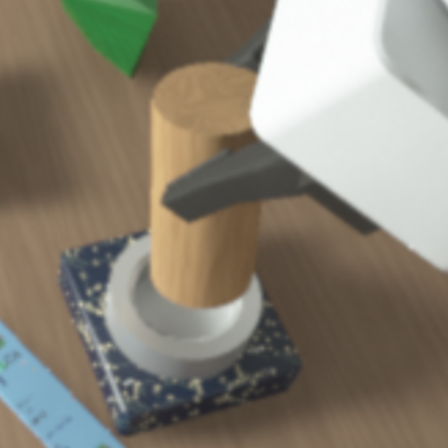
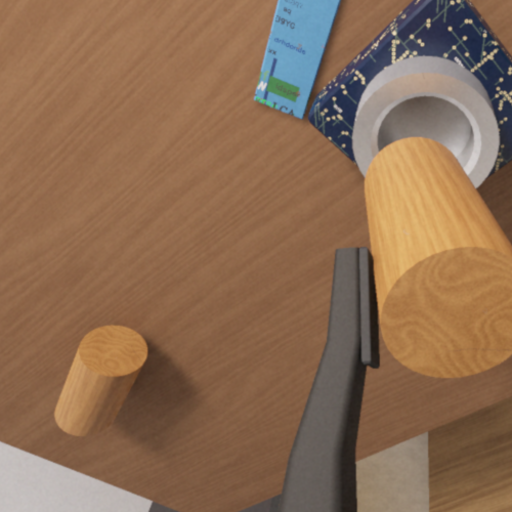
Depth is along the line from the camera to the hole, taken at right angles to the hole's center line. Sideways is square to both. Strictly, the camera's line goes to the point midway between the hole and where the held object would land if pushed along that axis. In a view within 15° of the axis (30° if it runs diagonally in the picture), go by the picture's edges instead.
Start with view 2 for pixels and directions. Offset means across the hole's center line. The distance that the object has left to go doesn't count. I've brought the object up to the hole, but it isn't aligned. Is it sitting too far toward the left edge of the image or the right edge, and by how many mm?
The left edge, 3.6 mm
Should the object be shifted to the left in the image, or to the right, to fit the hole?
It should be shifted to the right.
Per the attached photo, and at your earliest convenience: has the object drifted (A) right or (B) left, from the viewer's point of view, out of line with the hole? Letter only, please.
B
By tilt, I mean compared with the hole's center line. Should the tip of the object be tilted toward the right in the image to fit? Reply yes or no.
yes
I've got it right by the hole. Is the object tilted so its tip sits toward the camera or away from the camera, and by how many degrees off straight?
Tip away from the camera, 10°
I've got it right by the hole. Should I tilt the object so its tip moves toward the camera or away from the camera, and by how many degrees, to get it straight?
Tip toward the camera, 10°
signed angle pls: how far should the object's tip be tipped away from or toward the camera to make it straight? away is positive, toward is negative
-10°
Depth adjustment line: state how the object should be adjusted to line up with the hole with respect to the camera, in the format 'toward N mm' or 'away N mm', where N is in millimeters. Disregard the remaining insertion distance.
toward 3.1 mm
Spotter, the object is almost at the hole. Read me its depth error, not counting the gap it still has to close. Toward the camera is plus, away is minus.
-3.1 mm
